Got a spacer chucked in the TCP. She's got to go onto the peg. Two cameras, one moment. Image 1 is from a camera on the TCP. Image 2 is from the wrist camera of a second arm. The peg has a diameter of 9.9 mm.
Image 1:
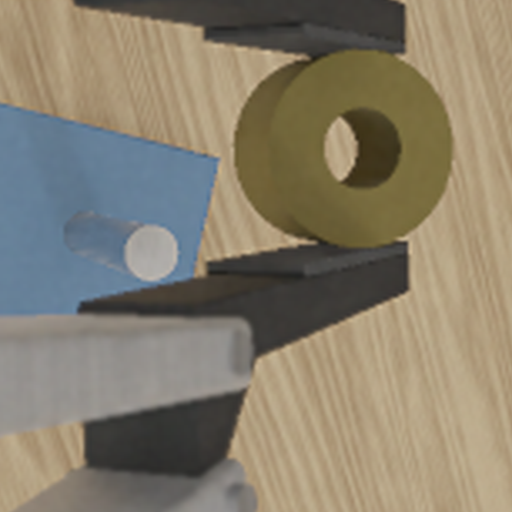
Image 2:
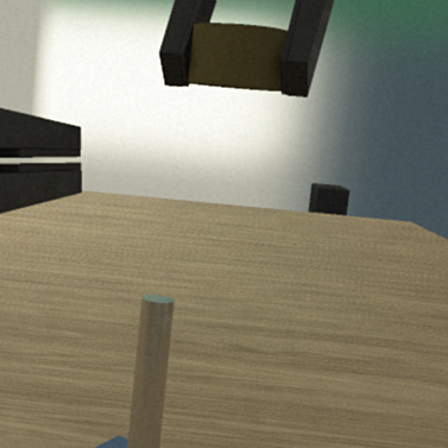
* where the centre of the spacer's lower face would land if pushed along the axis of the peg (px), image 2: (210, 315)
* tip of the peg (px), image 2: (158, 298)
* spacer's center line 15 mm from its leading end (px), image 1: (361, 148)

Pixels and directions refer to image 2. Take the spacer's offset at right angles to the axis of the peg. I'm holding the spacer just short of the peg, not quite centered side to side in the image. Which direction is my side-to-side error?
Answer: Rightward.

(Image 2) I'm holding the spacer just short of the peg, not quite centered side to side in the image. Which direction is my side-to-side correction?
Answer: Leftward.
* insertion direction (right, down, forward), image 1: [-0.42, -0.06, 0.91]
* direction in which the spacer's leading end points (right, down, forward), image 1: [-0.42, -0.06, 0.91]
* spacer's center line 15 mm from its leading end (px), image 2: (240, 31)
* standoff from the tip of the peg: 64 mm
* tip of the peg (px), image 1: (151, 253)
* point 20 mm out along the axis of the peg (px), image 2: (164, 233)
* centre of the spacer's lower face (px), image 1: (321, 149)
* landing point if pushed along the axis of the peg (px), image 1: (200, 151)
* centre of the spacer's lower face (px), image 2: (234, 87)

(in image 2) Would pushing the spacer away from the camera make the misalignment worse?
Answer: No

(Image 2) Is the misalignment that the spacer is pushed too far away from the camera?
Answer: No
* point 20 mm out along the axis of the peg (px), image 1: (178, 260)
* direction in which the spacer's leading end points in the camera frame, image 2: [-0.09, 0.99, 0.14]
